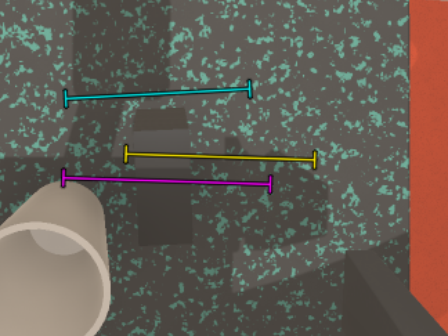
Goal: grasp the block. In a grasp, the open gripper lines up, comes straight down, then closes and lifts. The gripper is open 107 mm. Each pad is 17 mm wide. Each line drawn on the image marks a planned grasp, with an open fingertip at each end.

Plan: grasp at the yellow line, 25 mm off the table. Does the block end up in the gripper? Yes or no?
Yes
